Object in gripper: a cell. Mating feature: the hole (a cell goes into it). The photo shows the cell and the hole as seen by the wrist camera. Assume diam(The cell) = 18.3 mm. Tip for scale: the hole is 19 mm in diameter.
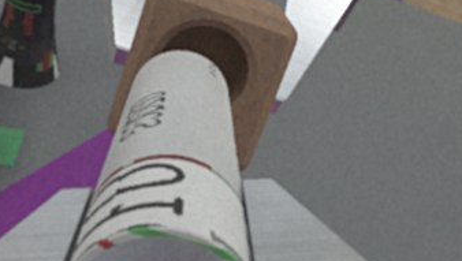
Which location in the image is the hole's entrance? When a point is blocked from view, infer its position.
(203, 72)
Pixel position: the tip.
(179, 97)
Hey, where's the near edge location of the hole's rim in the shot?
(205, 27)
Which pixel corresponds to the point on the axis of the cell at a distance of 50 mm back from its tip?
(166, 232)
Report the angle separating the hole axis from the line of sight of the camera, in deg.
16 deg
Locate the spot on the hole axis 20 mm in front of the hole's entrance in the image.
(203, 103)
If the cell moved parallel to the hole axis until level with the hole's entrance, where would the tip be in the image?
(181, 80)
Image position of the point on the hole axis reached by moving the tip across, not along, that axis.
(203, 88)
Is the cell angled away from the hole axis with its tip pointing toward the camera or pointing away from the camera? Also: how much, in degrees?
0 deg
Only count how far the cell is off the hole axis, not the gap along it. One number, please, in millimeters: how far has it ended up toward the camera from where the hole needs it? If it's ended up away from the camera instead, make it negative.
-1.9 mm
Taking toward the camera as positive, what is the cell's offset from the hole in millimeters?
-1.9 mm
